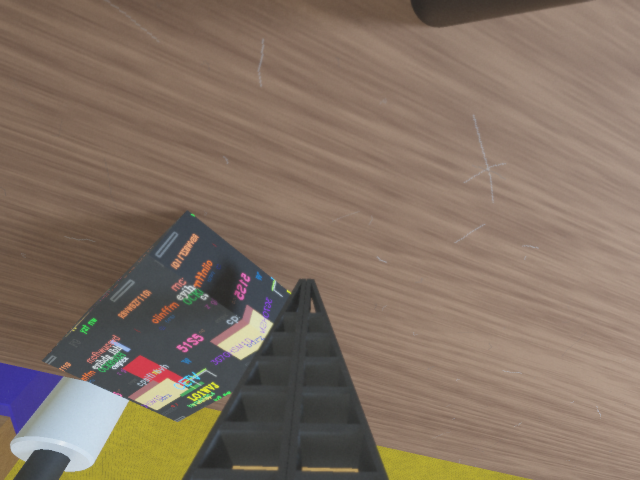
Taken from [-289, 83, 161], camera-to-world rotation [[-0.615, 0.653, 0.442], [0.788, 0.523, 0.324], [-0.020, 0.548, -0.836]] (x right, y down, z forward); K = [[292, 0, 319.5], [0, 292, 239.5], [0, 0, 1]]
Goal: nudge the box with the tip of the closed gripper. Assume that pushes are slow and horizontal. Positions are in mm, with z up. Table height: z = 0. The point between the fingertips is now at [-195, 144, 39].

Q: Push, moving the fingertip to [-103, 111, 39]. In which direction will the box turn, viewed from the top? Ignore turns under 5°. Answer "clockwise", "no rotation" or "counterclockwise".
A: no rotation

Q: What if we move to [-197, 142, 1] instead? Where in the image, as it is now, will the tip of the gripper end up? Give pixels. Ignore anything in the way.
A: [310, 243]

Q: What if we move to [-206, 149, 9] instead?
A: [326, 247]

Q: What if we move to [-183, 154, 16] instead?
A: [310, 280]
